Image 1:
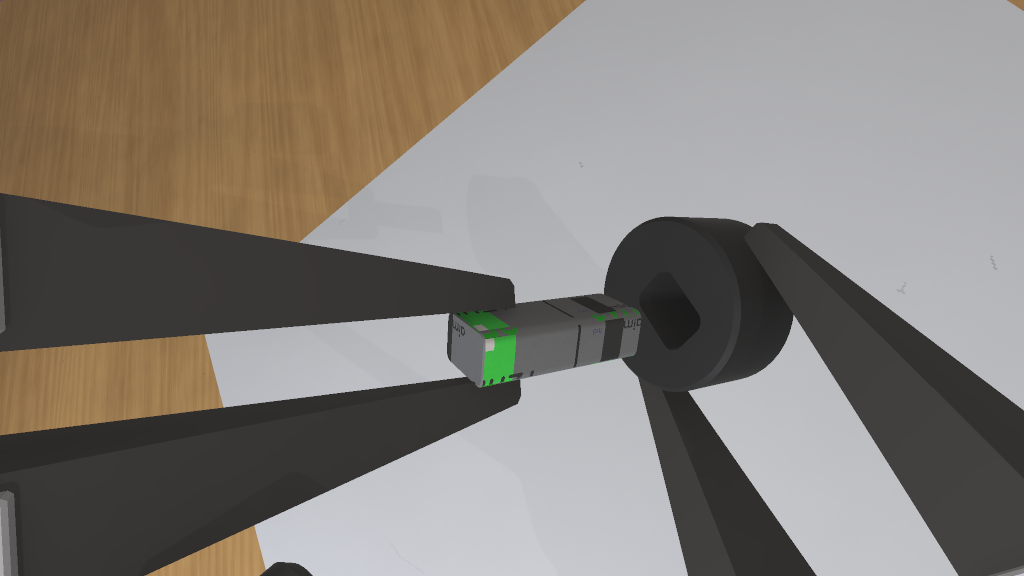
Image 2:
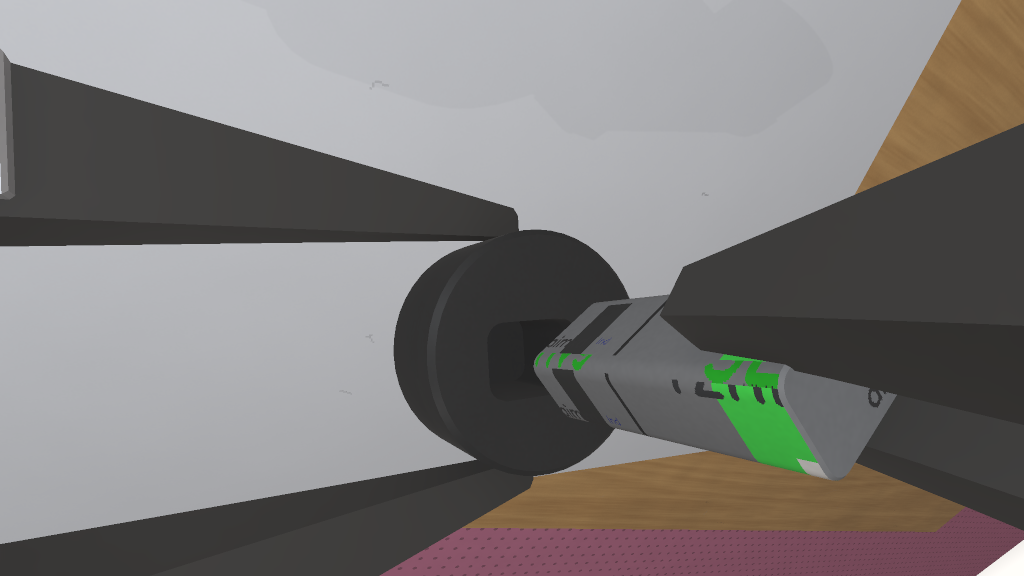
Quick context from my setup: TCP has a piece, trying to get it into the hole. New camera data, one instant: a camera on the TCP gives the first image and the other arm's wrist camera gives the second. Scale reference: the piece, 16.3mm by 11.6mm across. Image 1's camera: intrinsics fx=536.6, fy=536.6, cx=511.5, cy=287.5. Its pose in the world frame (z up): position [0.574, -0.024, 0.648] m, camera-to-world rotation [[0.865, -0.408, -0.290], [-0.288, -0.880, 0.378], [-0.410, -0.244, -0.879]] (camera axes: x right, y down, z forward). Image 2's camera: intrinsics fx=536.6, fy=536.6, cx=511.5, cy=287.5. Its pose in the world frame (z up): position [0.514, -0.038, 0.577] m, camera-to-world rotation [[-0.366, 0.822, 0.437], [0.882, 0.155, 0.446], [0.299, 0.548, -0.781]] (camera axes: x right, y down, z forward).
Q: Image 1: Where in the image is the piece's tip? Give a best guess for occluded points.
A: (616, 323)
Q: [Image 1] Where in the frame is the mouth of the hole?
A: (668, 310)
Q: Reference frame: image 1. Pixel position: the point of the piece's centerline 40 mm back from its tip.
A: (468, 347)
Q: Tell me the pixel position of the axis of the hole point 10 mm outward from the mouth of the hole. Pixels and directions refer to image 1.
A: (640, 313)
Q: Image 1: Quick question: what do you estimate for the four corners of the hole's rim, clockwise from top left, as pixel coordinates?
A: (664, 265), (705, 323), (671, 355), (635, 299)
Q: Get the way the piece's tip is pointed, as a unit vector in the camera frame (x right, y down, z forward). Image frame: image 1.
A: [0.85, -0.09, 0.52]
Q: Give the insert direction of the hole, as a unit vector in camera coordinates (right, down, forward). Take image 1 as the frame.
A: [0.84, -0.05, 0.53]
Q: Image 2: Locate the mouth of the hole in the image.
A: (534, 358)
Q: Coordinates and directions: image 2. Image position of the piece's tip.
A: (584, 358)
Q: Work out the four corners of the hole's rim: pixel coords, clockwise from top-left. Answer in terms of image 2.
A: (486, 323), (574, 316), (579, 390), (490, 404)
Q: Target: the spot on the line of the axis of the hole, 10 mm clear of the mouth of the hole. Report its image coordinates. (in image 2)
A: (563, 362)
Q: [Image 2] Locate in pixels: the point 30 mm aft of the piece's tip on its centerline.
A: (745, 367)
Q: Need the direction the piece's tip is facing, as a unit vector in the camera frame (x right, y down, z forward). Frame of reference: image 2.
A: [-0.44, 0.09, 0.90]
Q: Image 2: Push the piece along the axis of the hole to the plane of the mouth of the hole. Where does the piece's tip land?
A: (527, 352)
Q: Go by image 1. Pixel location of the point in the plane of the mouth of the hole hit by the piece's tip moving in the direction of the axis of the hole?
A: (667, 317)
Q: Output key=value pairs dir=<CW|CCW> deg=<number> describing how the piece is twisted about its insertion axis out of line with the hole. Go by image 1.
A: dir=CCW deg=34
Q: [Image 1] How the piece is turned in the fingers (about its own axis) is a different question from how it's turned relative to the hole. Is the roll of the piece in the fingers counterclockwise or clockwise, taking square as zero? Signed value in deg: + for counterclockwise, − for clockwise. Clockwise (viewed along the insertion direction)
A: -19
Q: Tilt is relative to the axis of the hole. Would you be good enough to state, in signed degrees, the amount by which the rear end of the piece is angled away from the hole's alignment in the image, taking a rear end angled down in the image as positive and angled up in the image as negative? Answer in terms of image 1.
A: +2°
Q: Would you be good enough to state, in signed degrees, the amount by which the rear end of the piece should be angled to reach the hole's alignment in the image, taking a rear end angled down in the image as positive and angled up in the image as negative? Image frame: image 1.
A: -2°
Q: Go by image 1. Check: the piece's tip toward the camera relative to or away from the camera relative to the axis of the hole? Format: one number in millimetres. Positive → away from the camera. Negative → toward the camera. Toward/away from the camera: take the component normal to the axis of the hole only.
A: 0.4
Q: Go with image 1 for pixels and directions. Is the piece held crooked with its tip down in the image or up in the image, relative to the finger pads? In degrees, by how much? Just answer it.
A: up, 2 degrees
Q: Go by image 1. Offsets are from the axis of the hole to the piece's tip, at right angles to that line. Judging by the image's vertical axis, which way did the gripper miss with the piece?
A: Down
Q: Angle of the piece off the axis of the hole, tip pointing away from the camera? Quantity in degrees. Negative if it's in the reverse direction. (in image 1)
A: -1
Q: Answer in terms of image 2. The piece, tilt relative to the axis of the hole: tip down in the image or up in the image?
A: down
